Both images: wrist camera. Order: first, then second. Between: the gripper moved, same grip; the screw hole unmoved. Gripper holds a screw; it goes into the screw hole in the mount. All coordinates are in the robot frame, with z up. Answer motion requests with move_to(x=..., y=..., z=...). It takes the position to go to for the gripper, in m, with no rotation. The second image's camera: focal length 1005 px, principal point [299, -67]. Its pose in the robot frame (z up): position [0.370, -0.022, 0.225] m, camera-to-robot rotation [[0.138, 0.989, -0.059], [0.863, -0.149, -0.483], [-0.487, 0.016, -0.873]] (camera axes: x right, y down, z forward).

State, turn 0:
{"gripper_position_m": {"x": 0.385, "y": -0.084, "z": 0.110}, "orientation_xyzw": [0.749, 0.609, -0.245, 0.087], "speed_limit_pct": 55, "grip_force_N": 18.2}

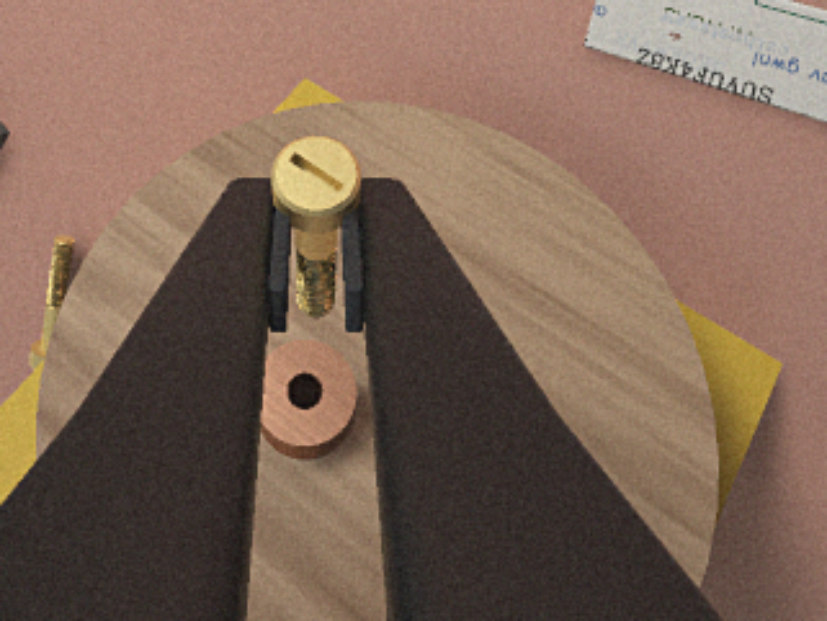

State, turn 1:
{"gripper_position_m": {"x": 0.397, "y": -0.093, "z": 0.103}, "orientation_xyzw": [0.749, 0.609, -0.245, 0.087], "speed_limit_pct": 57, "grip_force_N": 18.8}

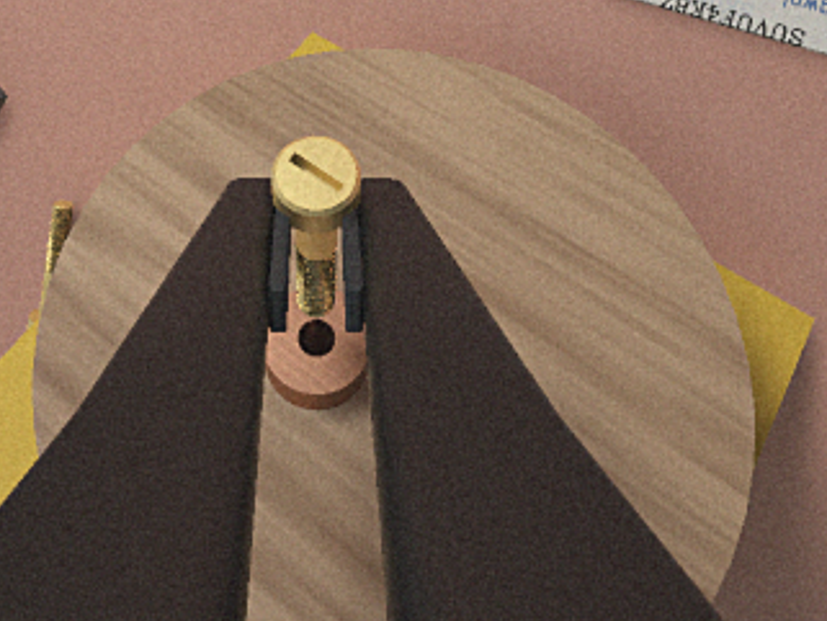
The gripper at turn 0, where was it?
{"x": 0.385, "y": -0.084, "z": 0.110}
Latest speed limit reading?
57%
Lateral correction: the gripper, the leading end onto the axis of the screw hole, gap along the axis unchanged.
move_to(x=0.397, y=-0.093, z=0.103)
